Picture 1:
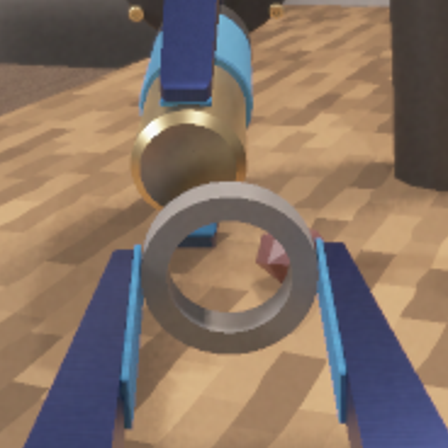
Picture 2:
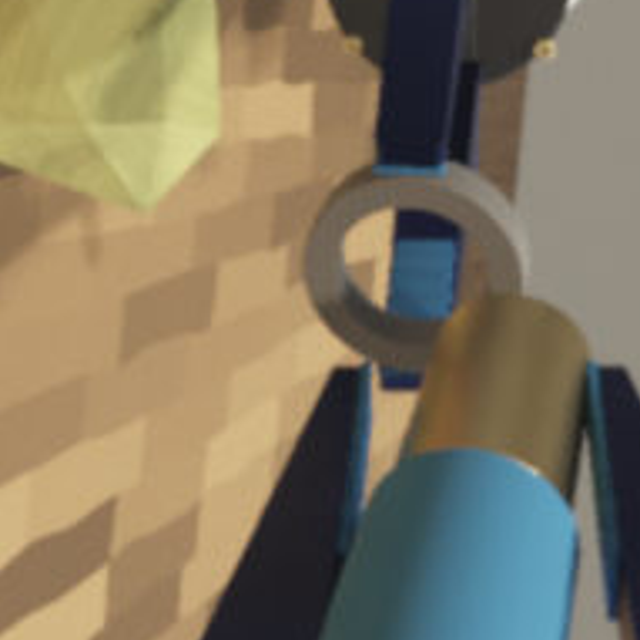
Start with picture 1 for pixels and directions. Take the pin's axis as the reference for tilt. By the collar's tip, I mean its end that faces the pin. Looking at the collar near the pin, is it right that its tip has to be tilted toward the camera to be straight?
No
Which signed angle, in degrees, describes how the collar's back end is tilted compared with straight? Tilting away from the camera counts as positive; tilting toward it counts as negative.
+2.2°
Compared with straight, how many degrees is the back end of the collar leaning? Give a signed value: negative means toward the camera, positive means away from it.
+2.2°
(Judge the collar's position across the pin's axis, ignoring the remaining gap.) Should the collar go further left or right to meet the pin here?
left
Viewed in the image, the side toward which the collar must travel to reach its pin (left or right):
Left
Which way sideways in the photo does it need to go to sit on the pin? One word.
left
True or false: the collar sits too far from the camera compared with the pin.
True
